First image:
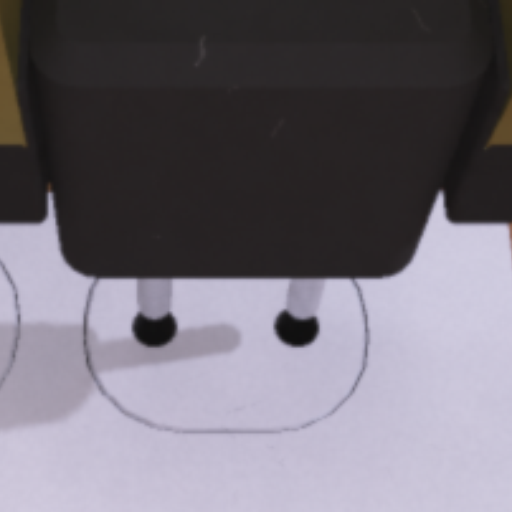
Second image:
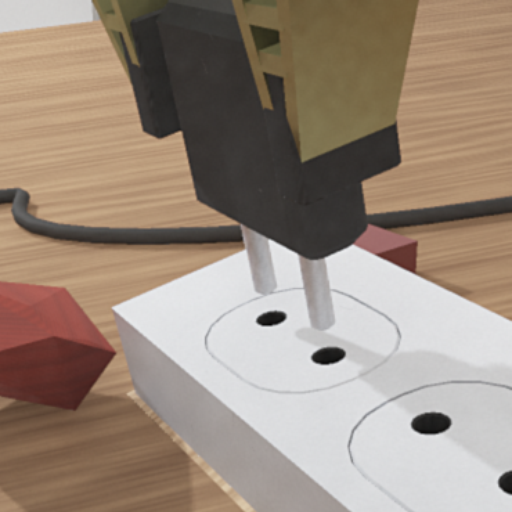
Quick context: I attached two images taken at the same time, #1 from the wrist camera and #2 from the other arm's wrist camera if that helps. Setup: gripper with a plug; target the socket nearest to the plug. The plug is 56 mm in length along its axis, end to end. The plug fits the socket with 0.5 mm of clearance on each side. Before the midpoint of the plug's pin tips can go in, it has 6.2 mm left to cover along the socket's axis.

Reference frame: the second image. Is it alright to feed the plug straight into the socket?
Yes. It's lined up and straight, so slide it straight in.
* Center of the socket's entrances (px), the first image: (225, 326)
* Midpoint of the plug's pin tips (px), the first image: (228, 305)
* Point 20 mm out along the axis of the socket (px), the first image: (234, 251)
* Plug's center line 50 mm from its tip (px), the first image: (257, 47)
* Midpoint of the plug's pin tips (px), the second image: (293, 307)
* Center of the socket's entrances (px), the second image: (298, 336)
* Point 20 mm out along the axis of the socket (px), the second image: (280, 239)
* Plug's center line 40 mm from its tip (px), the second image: (254, 97)
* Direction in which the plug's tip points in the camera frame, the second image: [0.26, 0.85, 0.46]
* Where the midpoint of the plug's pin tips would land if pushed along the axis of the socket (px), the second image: (298, 336)
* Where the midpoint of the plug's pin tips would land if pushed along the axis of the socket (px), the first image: (225, 327)

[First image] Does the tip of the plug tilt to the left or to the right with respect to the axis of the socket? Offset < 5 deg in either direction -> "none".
none
